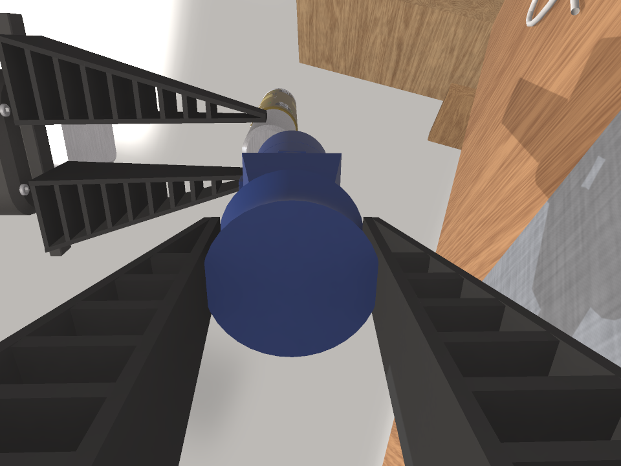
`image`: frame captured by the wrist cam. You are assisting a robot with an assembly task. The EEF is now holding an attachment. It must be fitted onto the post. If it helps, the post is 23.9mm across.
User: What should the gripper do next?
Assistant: Move the attachment 9.8 mm left and 1.4 mm toward the top of the picture. Then guide it straight on.

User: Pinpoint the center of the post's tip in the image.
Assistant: x=269, y=153

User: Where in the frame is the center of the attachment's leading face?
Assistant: x=292, y=167

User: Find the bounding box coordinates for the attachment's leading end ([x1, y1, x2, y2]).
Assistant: [255, 130, 328, 201]

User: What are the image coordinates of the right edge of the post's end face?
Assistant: x=292, y=153

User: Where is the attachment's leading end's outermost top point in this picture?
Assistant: x=291, y=130

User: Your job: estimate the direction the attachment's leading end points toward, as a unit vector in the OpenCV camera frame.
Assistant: [-0.04, -0.39, 0.92]

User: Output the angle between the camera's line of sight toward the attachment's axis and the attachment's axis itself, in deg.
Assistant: 14.5°

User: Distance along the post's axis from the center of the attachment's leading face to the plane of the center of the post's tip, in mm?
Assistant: Can't tell exactly when looking along the axis: about 11 to 31 mm. A look from the side would settle it.

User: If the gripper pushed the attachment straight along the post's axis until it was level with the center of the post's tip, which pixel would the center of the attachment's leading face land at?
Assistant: x=292, y=156
